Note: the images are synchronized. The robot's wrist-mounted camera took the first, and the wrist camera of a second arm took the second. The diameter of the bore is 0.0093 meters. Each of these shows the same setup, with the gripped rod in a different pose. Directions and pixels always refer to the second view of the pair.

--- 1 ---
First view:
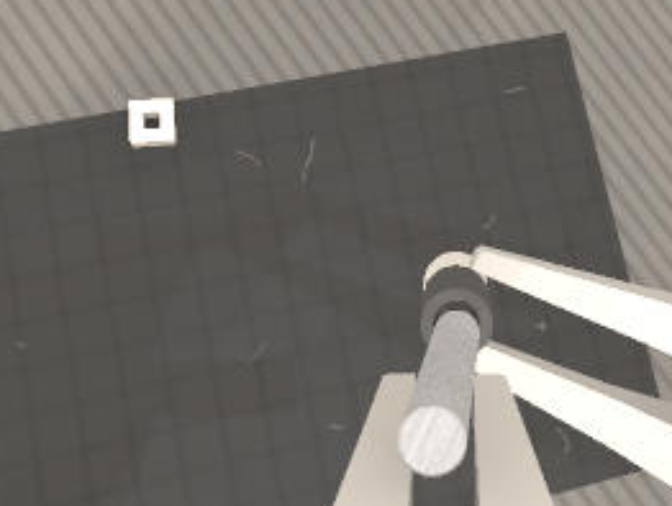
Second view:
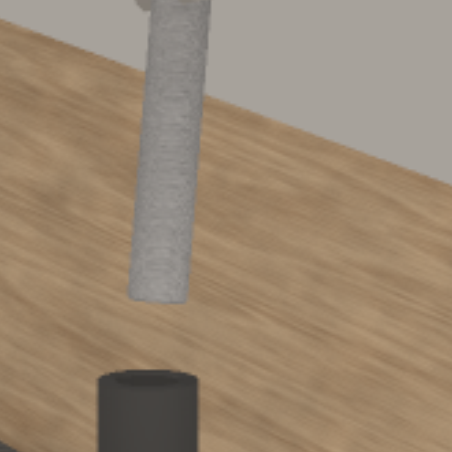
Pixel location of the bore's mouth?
(148, 379)

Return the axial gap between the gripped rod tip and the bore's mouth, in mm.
11.3

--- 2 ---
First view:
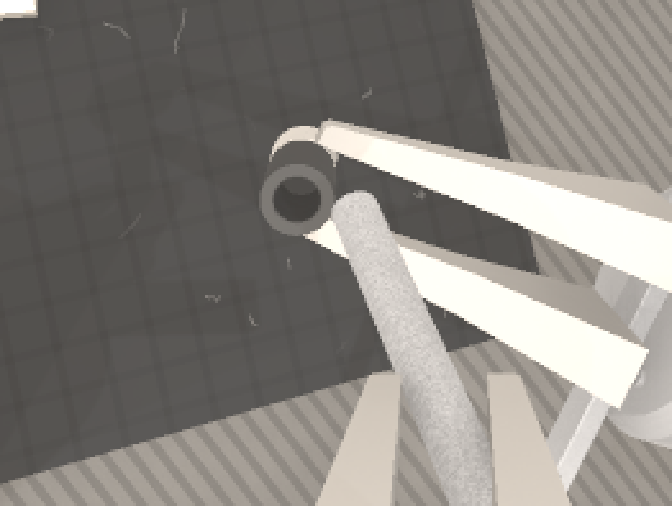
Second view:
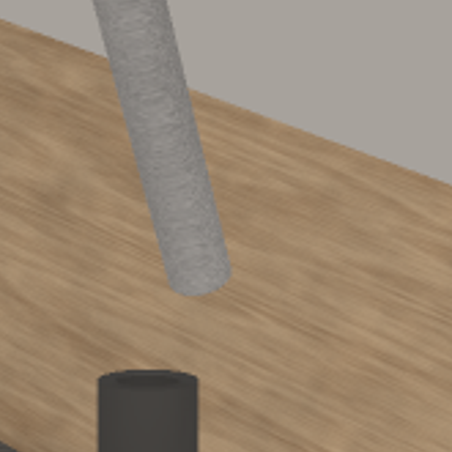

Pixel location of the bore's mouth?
(148, 379)

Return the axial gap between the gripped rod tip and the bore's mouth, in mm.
15.7

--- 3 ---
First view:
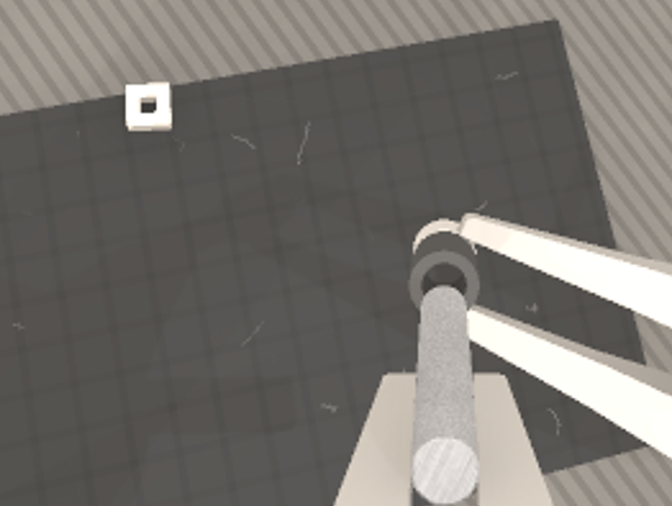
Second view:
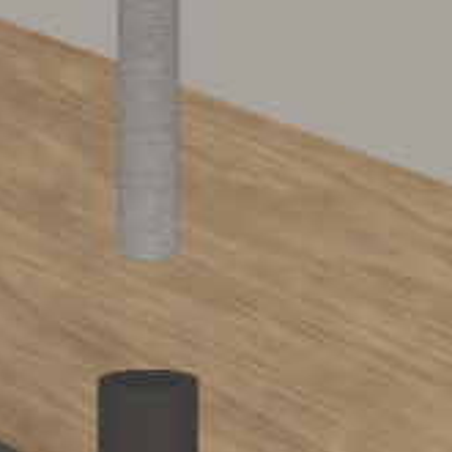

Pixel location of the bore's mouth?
(148, 379)

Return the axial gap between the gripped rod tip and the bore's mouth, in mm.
17.5

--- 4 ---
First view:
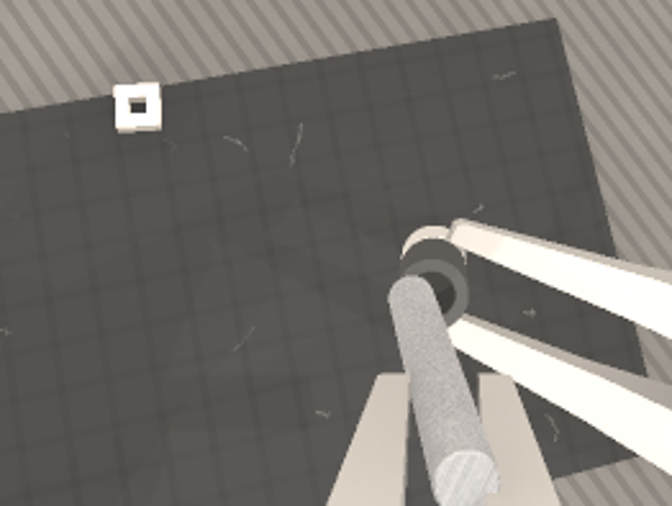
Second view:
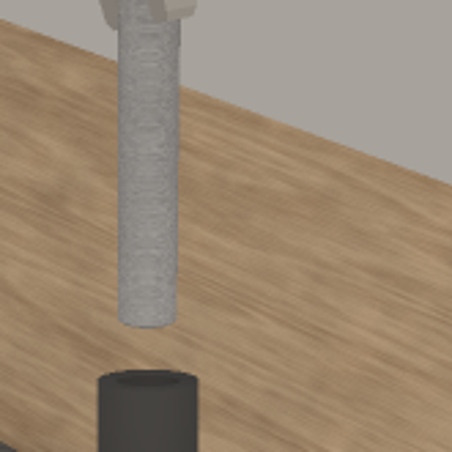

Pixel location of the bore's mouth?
(148, 379)

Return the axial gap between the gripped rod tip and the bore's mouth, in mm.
7.9

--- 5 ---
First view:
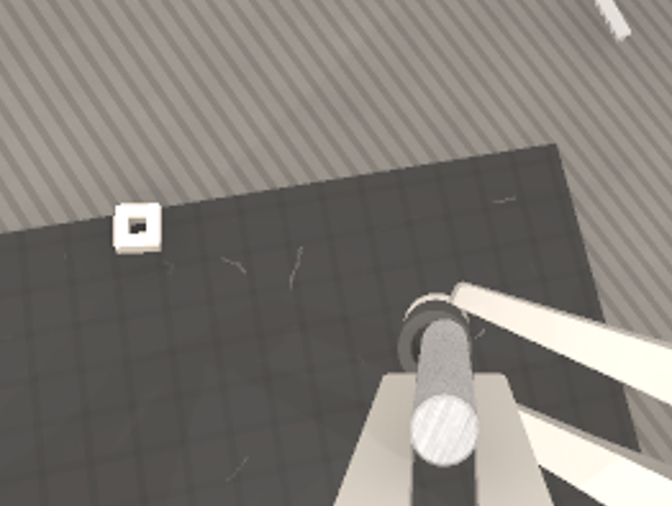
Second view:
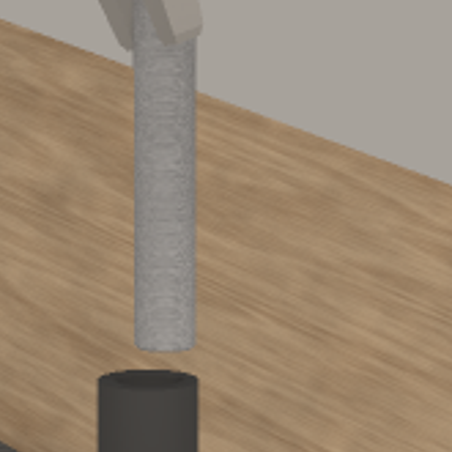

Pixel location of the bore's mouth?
(148, 379)

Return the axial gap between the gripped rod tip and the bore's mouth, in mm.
4.9
